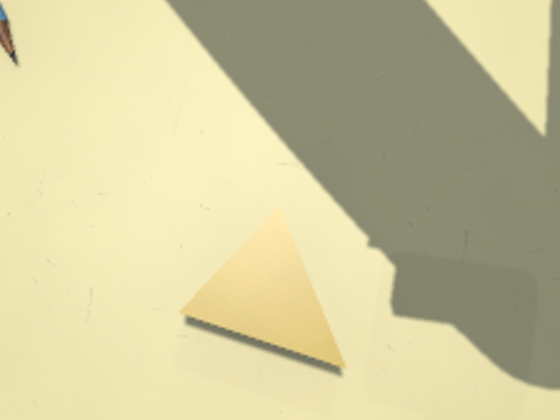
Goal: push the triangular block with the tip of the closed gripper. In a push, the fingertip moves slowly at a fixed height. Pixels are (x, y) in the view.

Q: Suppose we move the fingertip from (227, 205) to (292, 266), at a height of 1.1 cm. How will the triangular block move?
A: It slides, and turns clockwise by about 50° (seen from above).
